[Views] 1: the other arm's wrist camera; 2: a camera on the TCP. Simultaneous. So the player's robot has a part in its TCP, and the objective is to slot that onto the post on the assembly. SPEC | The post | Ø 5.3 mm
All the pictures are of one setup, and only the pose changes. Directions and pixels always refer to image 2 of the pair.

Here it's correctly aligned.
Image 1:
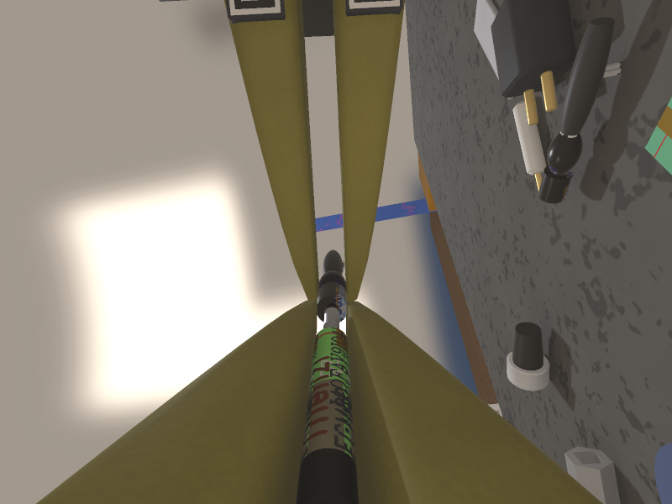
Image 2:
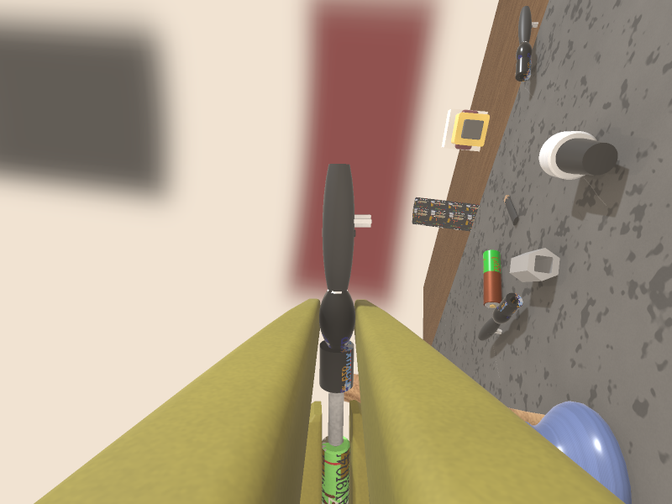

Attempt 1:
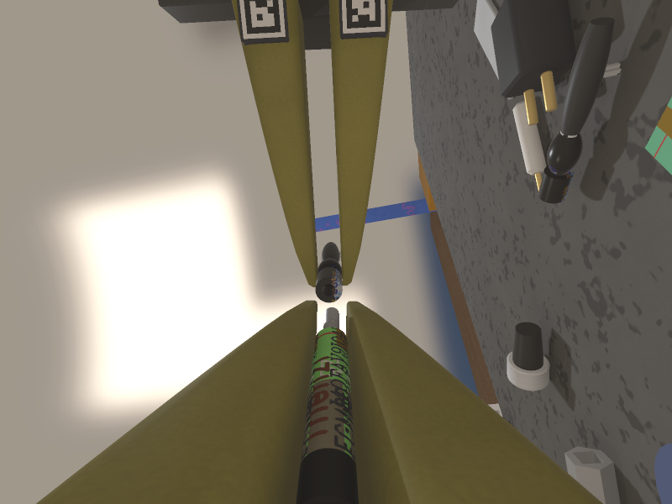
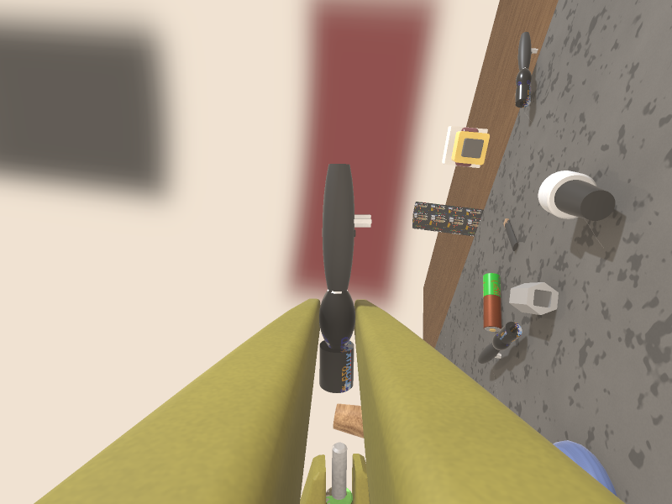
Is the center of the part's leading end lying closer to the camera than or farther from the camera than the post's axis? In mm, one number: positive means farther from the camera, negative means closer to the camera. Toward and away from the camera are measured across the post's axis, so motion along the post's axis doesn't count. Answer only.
0
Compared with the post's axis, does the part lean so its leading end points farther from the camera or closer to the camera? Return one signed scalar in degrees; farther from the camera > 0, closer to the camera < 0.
0
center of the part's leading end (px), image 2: [336, 384]

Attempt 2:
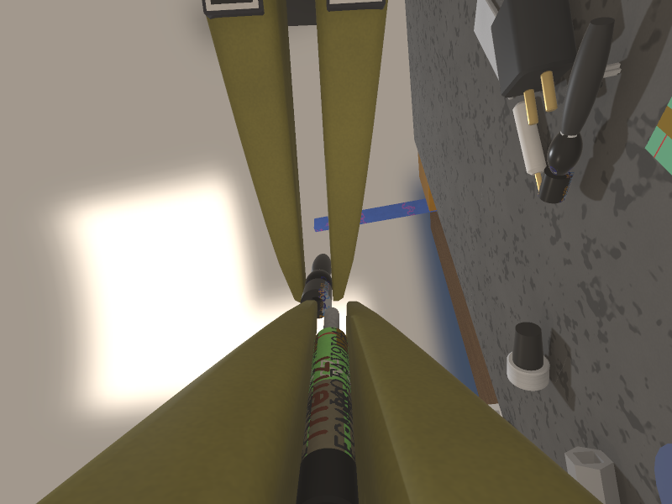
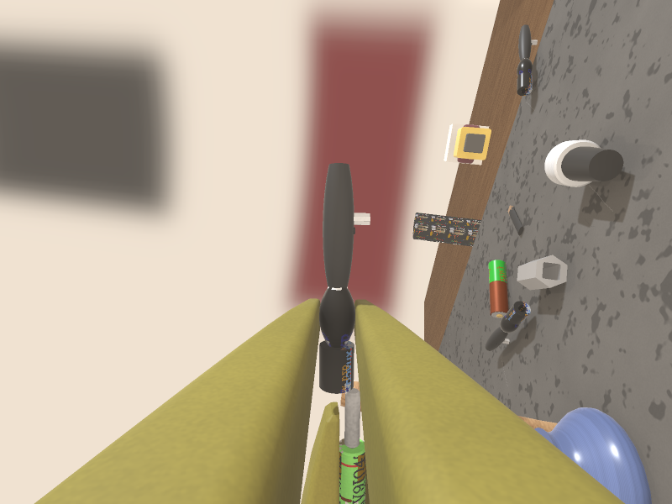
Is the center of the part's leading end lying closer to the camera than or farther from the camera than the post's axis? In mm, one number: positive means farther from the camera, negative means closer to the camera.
-3
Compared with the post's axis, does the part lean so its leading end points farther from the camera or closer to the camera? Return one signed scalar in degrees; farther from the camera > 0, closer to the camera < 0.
-3
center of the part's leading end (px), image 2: [336, 386]

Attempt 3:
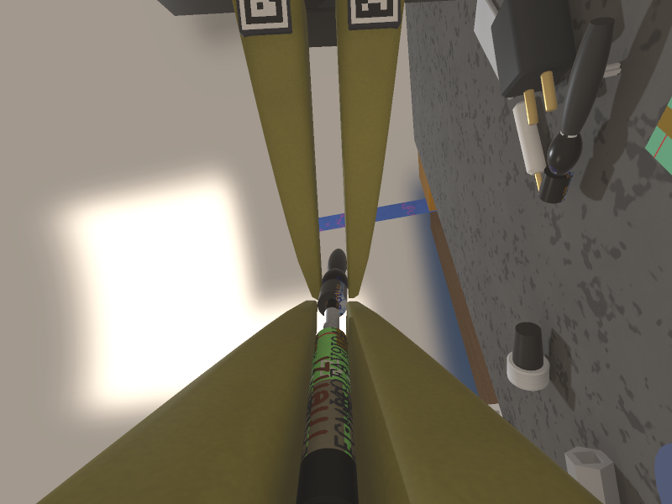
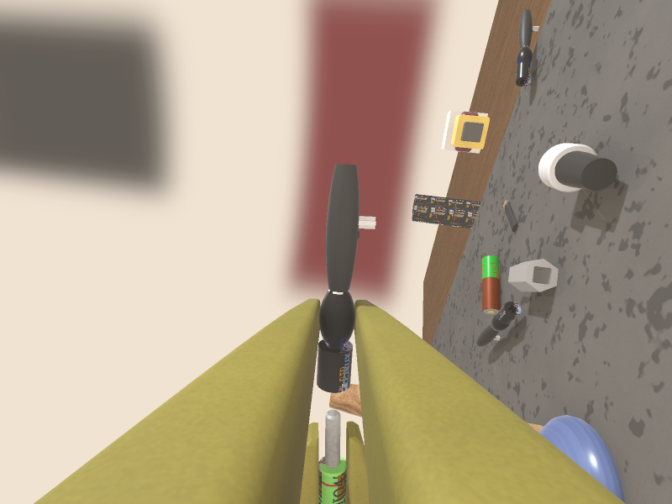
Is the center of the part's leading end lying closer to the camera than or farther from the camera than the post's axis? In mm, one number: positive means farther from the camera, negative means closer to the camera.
2
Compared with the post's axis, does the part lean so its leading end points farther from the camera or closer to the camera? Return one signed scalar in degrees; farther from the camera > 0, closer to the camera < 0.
0
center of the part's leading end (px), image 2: [333, 383]
